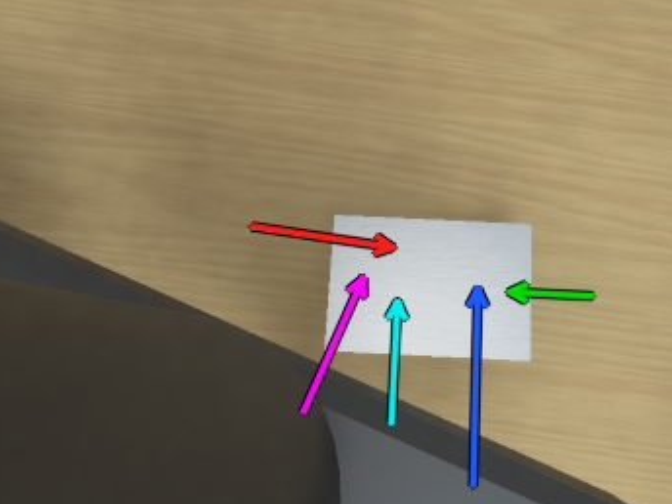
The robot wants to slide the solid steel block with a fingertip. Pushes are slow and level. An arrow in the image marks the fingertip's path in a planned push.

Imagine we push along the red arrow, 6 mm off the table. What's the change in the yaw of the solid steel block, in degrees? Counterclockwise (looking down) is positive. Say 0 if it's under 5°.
-21

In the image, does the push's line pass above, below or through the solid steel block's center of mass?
Above it
